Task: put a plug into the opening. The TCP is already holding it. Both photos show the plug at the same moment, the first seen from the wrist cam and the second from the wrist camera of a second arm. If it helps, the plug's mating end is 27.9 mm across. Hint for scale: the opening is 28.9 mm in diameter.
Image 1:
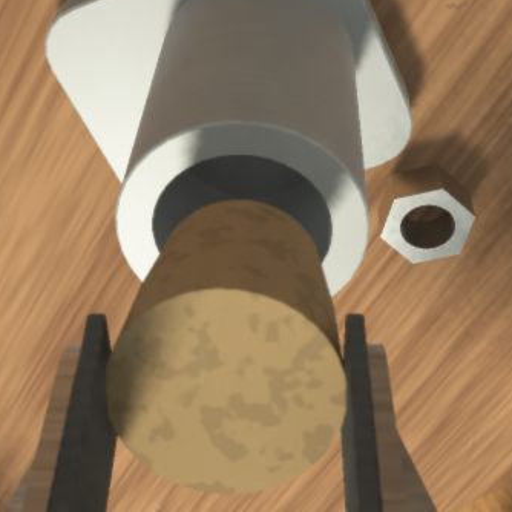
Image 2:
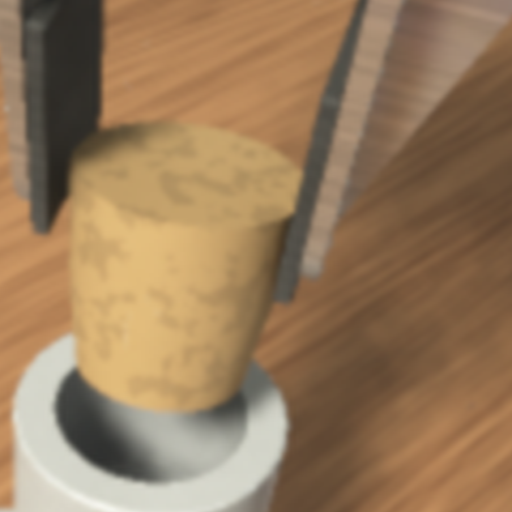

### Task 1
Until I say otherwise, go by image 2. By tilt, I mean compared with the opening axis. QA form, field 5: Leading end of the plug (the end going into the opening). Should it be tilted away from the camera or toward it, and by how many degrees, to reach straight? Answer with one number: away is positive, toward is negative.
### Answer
10°

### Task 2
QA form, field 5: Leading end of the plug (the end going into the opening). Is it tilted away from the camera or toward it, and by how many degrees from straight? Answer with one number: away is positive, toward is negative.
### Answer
-10°

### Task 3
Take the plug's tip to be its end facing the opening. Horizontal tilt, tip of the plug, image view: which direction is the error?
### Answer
Left

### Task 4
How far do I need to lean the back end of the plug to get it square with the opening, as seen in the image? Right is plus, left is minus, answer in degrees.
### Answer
-2°
